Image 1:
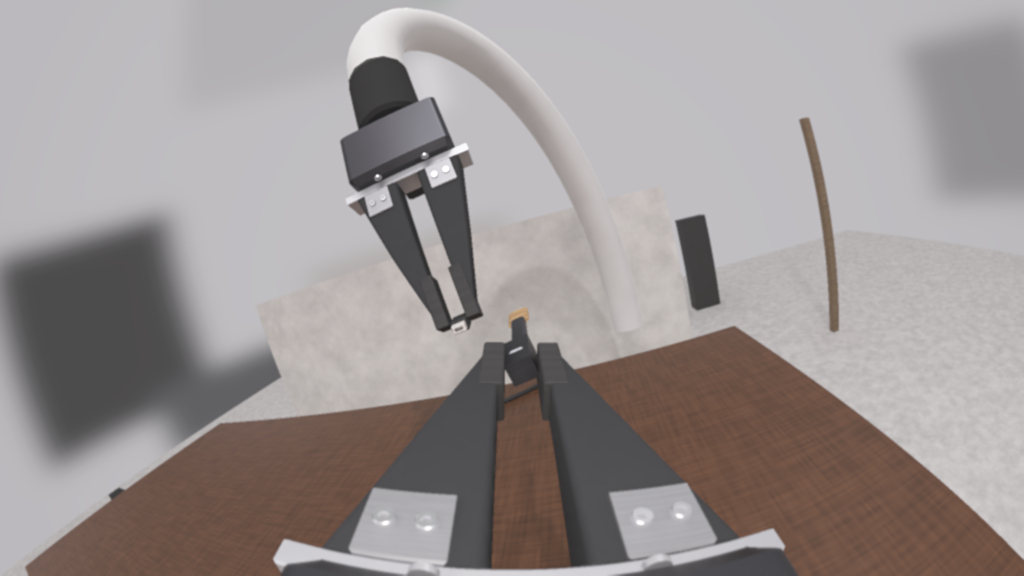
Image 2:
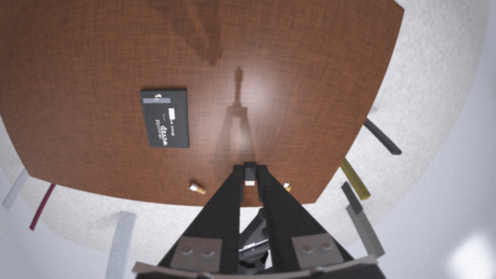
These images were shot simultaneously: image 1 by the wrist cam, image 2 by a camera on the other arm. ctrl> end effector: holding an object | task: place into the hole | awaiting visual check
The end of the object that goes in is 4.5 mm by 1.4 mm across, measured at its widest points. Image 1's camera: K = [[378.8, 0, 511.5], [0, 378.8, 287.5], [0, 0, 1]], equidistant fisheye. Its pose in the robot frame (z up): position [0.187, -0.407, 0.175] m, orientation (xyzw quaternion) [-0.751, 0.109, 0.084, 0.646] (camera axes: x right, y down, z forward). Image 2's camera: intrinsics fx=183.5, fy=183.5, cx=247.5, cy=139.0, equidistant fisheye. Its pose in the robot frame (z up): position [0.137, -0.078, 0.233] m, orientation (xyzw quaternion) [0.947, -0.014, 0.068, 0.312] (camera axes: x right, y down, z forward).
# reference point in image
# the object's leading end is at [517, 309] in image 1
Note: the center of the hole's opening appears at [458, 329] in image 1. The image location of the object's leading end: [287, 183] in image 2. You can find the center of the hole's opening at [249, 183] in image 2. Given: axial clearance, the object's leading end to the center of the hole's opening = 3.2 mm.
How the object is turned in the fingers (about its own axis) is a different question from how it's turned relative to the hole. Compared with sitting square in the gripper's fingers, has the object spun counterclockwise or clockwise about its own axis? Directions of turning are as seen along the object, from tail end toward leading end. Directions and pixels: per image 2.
counterclockwise
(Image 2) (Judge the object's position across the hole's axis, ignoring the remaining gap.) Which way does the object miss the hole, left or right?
right
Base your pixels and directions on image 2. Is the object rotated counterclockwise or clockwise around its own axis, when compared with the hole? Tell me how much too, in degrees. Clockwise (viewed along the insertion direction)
Hard to tell from this view: somewhere between 13° clockwise and 17° counterclockwise. A closer look or another angle would help.
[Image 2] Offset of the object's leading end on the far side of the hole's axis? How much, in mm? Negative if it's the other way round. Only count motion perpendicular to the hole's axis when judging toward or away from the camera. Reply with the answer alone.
9
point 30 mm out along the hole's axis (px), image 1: [453, 343]
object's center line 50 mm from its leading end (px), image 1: [520, 346]
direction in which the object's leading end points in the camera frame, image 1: [-0.01, -0.26, 0.97]
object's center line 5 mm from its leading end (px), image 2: [285, 186]
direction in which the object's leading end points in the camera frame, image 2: [0.11, -0.75, -0.66]
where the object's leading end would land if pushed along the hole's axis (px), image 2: [287, 181]
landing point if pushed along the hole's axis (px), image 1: [517, 308]
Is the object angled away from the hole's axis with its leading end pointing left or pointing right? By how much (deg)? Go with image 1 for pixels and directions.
right, 3°
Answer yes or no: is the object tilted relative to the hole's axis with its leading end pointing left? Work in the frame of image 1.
no
